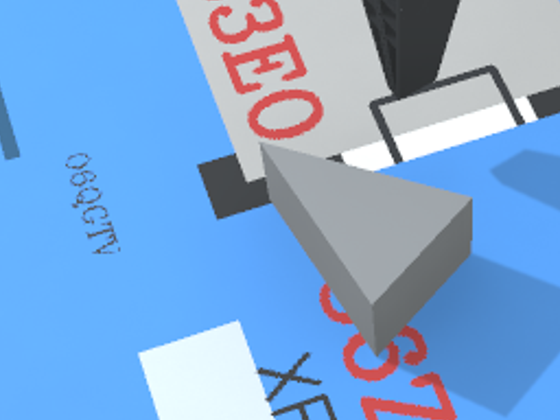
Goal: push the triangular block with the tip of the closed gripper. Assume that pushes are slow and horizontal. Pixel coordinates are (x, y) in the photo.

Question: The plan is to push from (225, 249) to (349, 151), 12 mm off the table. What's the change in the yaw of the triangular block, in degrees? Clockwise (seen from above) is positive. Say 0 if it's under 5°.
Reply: 47
